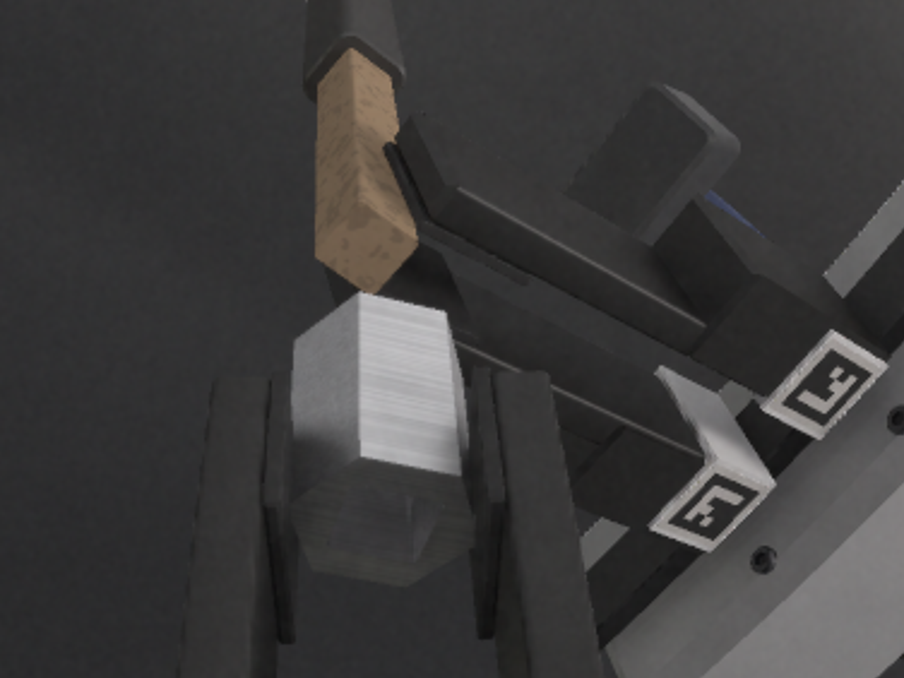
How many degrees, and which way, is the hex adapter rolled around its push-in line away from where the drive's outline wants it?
22° counterclockwise.
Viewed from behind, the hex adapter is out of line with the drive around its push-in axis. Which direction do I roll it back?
Clockwise
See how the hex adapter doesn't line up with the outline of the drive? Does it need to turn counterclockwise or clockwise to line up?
clockwise
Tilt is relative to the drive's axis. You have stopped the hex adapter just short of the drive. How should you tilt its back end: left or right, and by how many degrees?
Right, 2°
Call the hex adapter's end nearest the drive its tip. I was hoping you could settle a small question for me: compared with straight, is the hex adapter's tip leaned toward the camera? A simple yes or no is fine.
Yes
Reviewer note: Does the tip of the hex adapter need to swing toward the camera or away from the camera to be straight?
The tip needs to swing 9° away from the camera.
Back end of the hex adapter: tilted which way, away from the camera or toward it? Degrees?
Away from the camera, 9°
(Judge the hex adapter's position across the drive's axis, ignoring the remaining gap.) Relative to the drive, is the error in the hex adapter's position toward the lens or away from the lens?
Away from the lens
